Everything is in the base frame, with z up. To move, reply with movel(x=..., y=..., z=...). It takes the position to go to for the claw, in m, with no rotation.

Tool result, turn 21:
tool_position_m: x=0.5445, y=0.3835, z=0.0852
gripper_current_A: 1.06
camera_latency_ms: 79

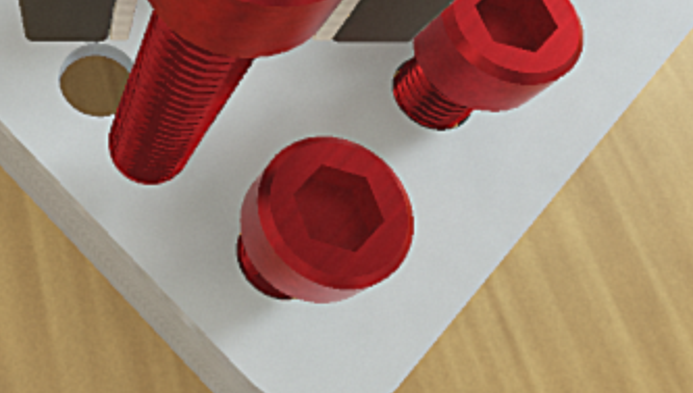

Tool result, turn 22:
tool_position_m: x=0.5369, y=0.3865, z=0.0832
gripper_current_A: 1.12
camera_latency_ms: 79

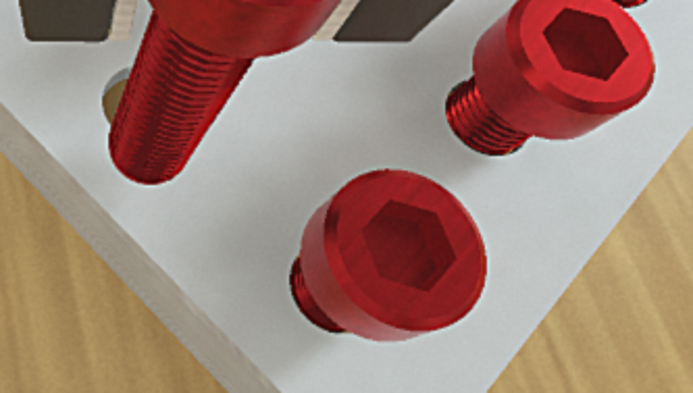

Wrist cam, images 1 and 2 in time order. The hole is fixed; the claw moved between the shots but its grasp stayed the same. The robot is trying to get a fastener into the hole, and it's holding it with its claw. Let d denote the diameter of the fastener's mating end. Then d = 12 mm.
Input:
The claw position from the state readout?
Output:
x=0.5369, y=0.3865, z=0.0832
